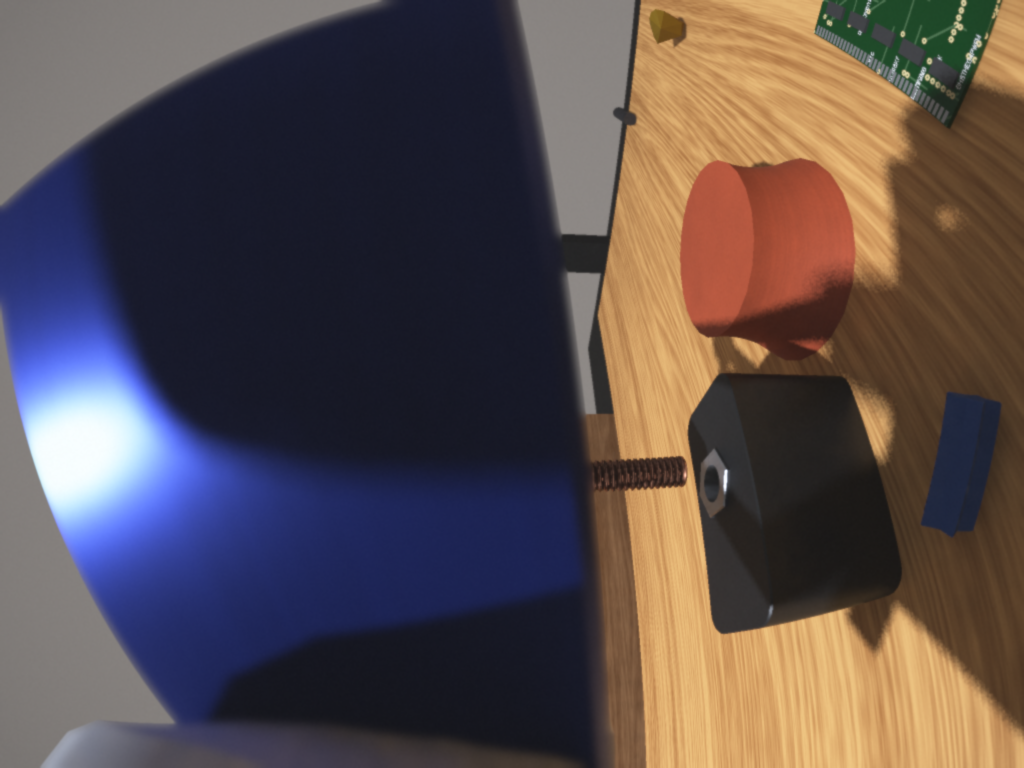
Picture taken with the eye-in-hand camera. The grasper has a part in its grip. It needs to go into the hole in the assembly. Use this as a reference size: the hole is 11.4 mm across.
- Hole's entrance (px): (711, 483)
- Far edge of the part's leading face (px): (677, 471)
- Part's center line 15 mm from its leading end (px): (635, 474)
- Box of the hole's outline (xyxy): [704, 464, 719, 502]
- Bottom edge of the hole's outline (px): (711, 502)
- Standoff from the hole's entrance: 8 mm
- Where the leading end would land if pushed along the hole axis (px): (704, 470)
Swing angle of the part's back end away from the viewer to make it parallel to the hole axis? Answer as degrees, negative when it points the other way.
-1
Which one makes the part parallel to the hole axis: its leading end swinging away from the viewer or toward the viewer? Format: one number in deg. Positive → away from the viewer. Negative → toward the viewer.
1
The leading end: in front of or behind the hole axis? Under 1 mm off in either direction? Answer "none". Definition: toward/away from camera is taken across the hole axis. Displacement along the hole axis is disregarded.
Behind
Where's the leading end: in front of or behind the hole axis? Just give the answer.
Behind
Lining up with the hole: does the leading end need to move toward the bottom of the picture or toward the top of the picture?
Down
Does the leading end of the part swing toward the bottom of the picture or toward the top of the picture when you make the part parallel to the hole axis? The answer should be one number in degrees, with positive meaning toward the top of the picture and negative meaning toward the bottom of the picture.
-2
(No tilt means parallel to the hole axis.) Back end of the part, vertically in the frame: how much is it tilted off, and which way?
2°, down
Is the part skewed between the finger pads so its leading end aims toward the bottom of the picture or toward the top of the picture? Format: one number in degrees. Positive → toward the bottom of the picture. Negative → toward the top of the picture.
7
